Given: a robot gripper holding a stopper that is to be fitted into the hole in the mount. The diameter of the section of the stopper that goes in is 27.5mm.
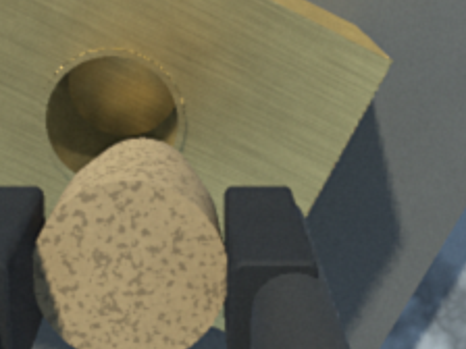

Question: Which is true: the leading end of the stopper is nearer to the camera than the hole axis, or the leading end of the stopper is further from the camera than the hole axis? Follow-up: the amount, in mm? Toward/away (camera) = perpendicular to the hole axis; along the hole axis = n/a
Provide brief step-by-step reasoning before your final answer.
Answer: Tip at (142, 192), hole at (111, 122)
Gap along the axis ≈ 28.8 mm
Pushed straight in, it lands at (148, 152)
Its miss has a component of 21.3 px further from the camera
Scale that way ≈ 4.52 px/mm
Offset = 21.3 / 4.52 = 4.7 mm
So: further, 4.7 mm

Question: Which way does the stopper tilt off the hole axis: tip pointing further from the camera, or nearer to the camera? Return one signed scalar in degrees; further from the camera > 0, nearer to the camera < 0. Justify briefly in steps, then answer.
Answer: If it were straight, the stopper would be seen about 18° from end-on
It's seen about 17° from end-on
Its tail end leans 18 - 17 = 1° nearer to the camera, so its tip points further from the camera
So: 1

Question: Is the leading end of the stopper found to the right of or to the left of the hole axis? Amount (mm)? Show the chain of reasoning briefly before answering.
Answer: Tip at (142, 192), hole at (111, 122)
Gap along the axis ≈ 28.8 mm
Pushed straight in, it lands at (148, 152)
Its miss has a component of 42.1 px to the right
Scale that way ≈ 4.69 px/mm
Offset = 42.1 / 4.69 = 9.0 mm
So: right, 9.0 mm
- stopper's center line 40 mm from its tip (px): (130, 269)
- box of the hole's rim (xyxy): [45, 56, 178, 185]
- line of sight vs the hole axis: 14°
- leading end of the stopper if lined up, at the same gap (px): (100, 159)
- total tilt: 1°
